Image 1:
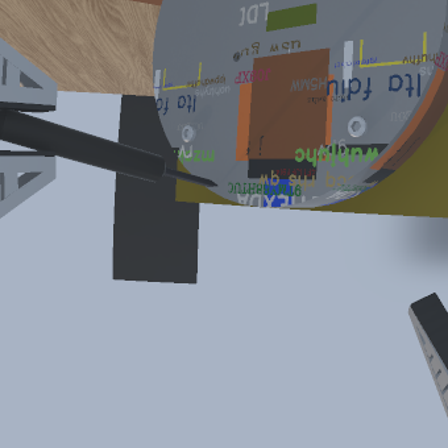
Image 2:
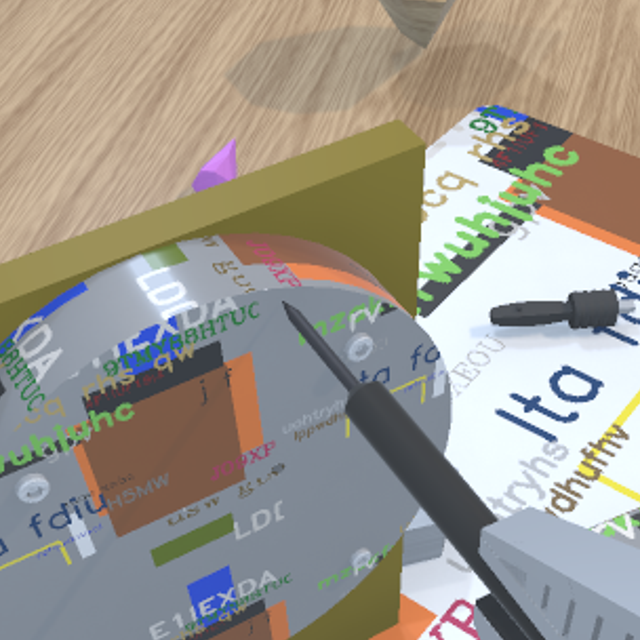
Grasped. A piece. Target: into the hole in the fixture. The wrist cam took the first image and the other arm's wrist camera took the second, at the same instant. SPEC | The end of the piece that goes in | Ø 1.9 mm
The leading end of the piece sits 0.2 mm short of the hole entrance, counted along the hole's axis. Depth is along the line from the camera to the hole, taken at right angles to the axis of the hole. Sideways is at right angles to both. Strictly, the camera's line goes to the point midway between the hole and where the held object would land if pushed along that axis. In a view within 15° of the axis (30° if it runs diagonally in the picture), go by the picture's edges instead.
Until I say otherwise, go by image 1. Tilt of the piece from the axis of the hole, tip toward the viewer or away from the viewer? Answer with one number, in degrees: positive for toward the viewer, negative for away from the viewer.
6
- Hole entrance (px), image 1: (236, 56)
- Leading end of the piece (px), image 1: (217, 185)
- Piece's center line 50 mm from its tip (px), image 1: (38, 134)
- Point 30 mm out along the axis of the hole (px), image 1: (145, 28)
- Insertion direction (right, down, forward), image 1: [0.53, 0.08, 0.84]
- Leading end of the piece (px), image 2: (283, 301)
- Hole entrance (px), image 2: (278, 469)
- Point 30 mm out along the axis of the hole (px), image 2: (372, 599)
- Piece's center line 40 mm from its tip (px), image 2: (461, 515)
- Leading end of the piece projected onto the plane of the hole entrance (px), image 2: (282, 301)
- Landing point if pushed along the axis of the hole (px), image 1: (218, 185)
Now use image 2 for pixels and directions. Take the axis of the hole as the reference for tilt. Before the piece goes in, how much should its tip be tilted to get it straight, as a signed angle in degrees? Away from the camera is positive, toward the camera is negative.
+10°
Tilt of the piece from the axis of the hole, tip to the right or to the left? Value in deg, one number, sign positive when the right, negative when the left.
-1
